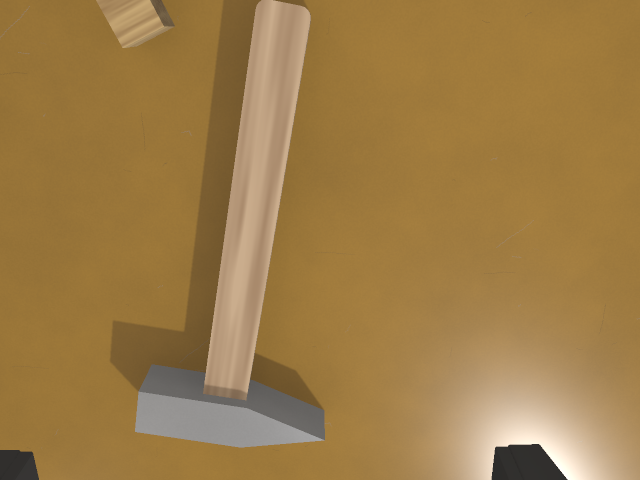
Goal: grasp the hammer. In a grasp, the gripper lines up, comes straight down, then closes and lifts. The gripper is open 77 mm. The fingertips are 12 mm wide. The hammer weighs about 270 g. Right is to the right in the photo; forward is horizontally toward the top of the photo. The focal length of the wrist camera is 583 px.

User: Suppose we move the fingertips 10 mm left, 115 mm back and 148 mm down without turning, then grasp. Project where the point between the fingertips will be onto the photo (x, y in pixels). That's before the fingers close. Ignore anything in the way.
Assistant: (279, 441)

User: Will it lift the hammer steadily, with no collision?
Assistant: No

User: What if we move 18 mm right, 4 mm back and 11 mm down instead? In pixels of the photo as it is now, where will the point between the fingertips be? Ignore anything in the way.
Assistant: (365, 448)

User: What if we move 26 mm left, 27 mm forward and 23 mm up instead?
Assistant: (22, 439)
